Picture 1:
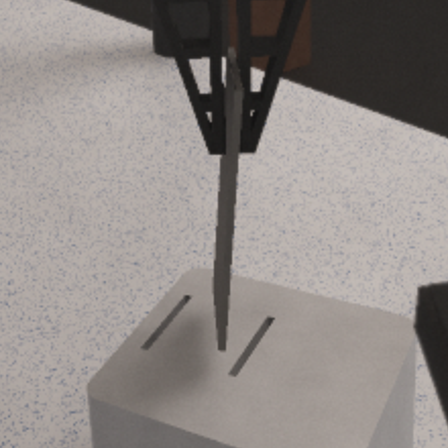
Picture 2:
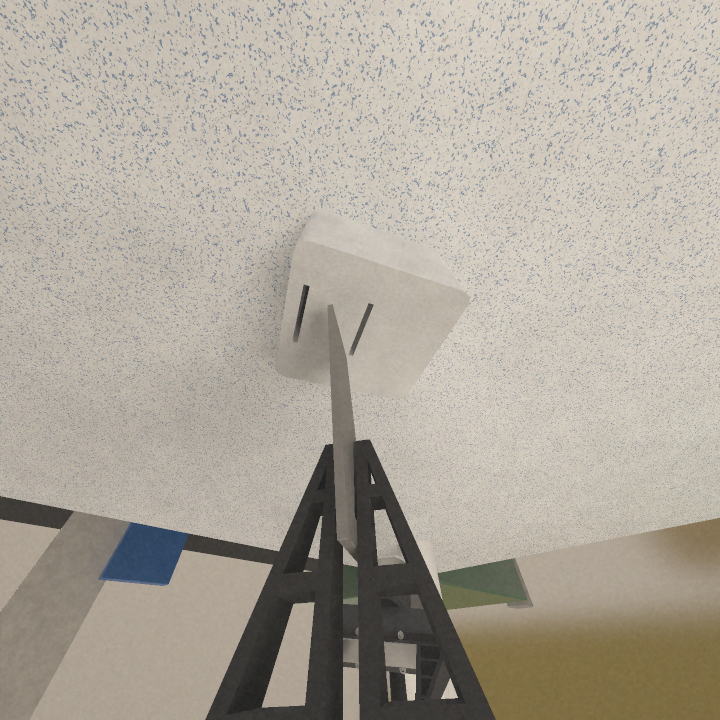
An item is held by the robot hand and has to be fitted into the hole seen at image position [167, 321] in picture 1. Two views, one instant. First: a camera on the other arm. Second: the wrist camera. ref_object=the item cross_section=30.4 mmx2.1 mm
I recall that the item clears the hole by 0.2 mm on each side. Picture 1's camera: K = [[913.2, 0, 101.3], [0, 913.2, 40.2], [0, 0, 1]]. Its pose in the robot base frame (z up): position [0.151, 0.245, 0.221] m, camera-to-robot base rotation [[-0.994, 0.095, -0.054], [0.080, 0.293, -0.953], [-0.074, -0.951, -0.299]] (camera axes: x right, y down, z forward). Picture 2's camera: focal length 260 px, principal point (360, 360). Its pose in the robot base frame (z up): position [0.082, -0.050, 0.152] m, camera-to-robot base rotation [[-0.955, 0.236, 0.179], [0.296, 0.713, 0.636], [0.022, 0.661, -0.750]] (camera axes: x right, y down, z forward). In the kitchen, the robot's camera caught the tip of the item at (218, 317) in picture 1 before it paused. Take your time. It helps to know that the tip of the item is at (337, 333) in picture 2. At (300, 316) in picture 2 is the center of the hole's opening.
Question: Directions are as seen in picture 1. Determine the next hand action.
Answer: Swing the item's tail end 5° to the left and 2° away from the viewer, pivoting on its leading end. Turn it 27° clockwise, as seen from its tail end. Move the item 15.7 mm to the left and 8.0 mm away from the viewer. Then slide it straight in.
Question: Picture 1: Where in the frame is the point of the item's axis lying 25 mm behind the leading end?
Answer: (223, 245)
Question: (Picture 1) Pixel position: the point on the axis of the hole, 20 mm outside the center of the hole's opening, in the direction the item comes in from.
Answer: (163, 264)
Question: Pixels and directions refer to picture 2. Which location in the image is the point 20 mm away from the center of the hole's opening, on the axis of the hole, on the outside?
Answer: (292, 343)
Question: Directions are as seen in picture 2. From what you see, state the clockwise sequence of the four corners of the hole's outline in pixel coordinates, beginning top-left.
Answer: (303, 284), (309, 286), (297, 342), (292, 341)
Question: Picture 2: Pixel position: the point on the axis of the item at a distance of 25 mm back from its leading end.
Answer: (341, 374)
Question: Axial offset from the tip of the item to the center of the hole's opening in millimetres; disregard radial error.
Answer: 6.3 mm
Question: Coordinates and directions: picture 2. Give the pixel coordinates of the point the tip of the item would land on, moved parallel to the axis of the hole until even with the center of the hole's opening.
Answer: (338, 325)
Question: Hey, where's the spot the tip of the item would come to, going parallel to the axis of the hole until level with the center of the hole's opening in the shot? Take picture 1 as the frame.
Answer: (219, 335)
